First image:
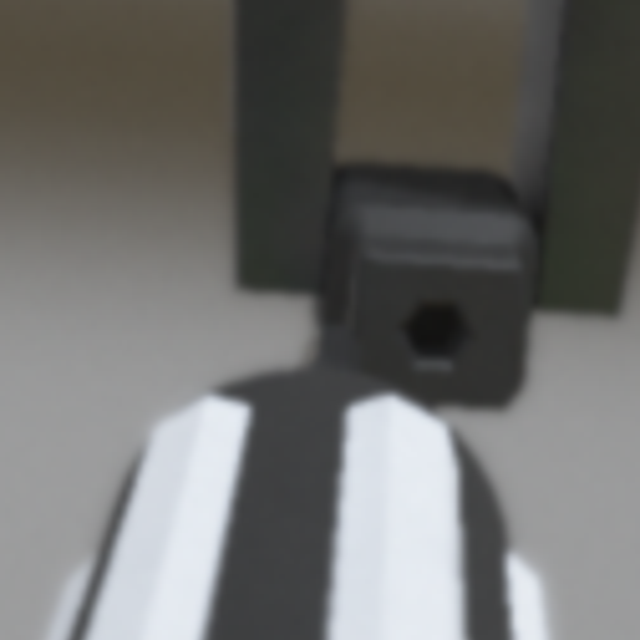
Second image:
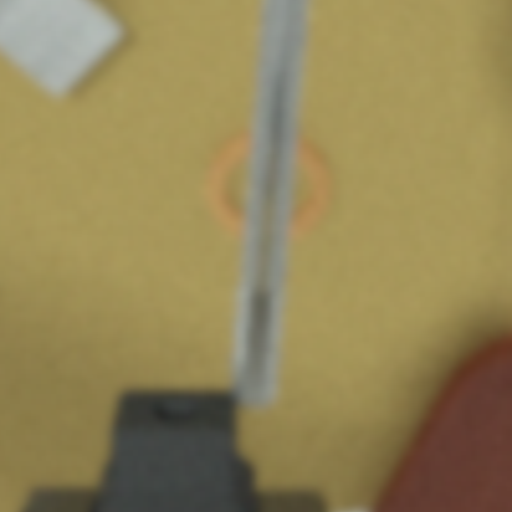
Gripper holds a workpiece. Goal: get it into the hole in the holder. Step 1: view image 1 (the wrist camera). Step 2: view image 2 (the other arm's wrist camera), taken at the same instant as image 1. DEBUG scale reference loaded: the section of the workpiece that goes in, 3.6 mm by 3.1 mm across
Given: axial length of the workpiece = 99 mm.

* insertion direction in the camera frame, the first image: [0.00, -0.18, 0.98]
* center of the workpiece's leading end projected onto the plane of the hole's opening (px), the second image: x=252, y=403

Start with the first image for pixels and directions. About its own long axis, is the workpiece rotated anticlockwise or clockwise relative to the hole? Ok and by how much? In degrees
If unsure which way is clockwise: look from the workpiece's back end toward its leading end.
clockwise, 2°
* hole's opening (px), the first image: x=436, y=334

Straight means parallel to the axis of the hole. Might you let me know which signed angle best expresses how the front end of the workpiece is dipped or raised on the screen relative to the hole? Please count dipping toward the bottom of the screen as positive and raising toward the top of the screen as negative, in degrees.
+2°
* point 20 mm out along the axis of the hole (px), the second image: x=175, y=165
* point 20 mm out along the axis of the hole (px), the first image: x=460, y=420
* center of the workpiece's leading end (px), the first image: x=332, y=349
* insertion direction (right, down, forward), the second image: [-0.01, 0.93, 0.37]
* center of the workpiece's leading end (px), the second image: x=252, y=400

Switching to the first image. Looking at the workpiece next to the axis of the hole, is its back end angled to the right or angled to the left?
left

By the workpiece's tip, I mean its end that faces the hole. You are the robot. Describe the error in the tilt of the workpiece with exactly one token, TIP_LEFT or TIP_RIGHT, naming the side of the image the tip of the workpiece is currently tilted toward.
TIP_RIGHT
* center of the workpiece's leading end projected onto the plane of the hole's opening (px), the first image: x=332, y=348
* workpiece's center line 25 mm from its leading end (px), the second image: x=277, y=98
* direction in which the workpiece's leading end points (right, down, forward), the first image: [0.07, -0.15, 0.99]
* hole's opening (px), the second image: x=176, y=408
